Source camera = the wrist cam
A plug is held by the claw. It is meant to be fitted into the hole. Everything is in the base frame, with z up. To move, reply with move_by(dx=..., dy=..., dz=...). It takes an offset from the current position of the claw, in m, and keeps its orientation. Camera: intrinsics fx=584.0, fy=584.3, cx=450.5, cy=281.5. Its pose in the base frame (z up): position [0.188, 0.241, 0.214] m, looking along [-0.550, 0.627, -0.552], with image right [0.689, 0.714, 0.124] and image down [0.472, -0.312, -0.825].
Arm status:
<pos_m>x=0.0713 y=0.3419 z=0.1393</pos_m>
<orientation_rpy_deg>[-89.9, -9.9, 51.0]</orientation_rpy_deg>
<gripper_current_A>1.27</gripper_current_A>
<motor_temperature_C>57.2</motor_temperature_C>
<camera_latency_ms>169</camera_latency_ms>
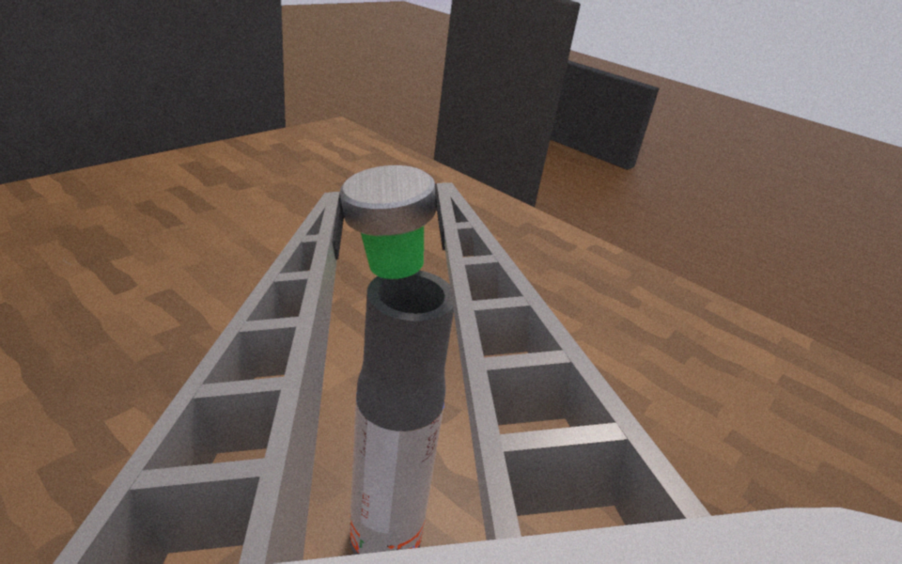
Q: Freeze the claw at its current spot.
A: move_by(dx=0.0000, dy=0.0000, dz=0.0000)

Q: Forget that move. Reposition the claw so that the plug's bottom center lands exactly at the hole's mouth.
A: move_by(dx=0.0128, dy=-0.0048, dz=-0.0016)
